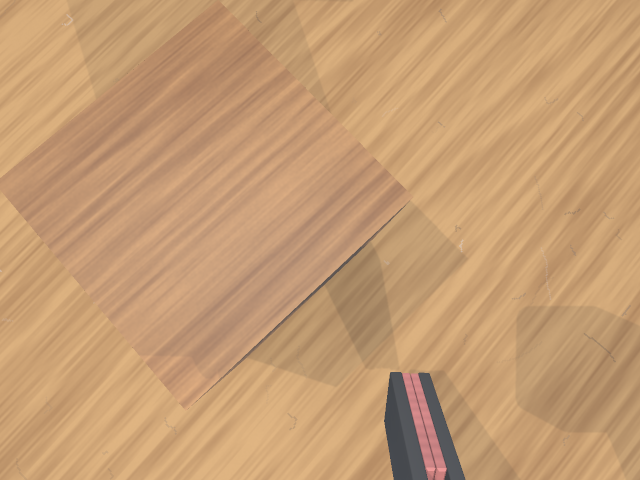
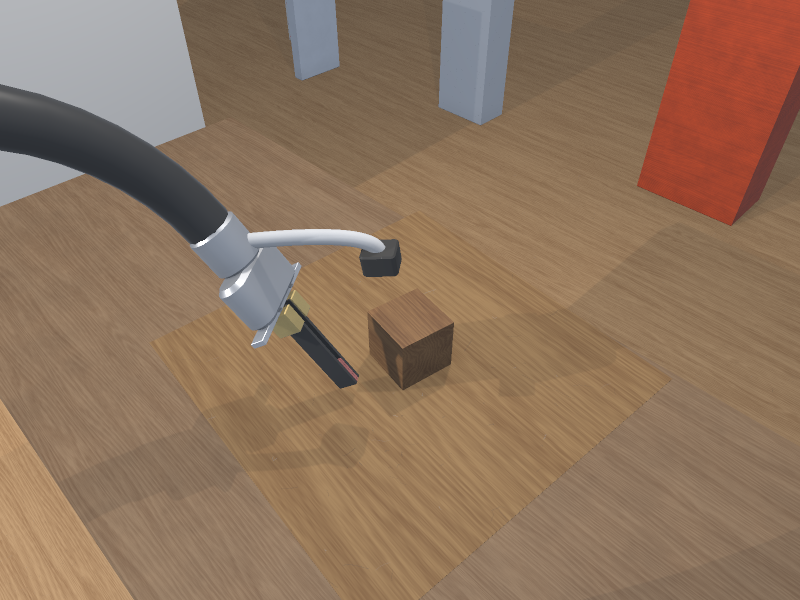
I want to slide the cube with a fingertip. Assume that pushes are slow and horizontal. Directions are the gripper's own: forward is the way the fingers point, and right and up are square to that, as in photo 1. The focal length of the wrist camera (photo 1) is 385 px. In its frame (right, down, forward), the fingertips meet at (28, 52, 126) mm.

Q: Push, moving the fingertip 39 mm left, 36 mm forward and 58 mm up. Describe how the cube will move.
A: It slides, and turns counterclockwise by about 40° (seen from above).
